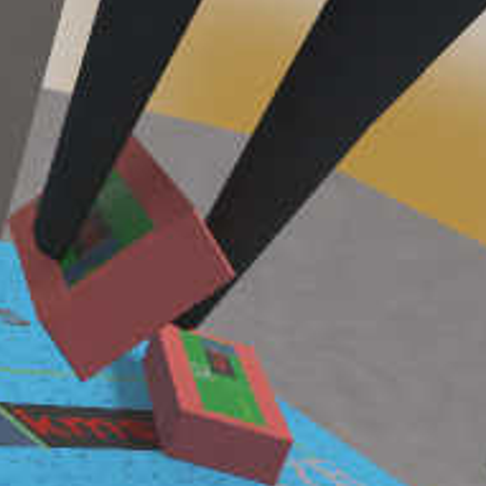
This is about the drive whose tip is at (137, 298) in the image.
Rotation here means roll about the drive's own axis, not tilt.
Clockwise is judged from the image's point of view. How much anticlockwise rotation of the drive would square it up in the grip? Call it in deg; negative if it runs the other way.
27

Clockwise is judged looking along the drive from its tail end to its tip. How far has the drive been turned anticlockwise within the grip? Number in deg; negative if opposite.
27
